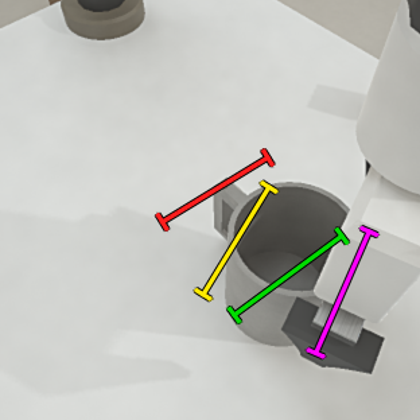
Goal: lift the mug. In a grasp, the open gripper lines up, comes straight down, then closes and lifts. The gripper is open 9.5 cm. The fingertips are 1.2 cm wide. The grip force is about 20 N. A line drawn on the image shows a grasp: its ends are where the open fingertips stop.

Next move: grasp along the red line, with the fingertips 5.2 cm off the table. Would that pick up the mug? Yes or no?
Yes
